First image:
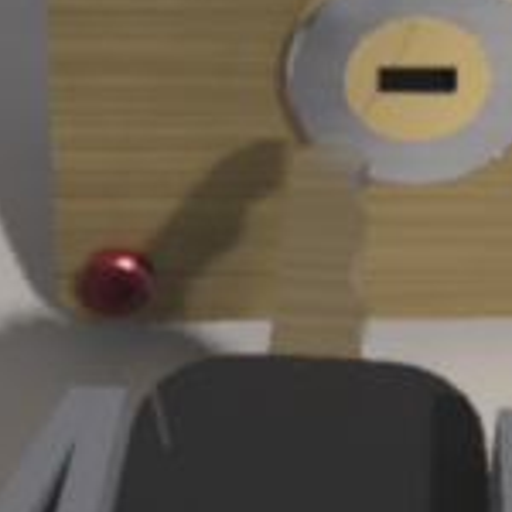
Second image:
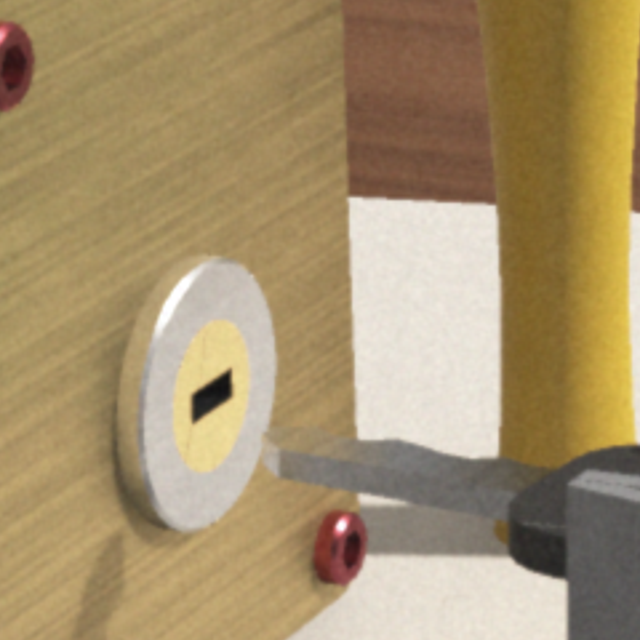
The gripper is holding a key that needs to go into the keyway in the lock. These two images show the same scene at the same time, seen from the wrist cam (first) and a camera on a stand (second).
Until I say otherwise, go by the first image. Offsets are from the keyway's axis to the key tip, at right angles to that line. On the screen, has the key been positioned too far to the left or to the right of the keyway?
It has been positioned too far to the left.

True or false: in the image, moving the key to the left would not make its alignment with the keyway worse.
False

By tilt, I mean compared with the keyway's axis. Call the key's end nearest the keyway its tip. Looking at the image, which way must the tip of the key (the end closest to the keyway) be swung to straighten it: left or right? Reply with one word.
left

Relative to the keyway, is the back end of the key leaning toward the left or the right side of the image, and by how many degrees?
Toward the left side, 3 degrees

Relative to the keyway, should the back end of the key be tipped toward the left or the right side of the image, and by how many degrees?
Toward the right side, 3 degrees
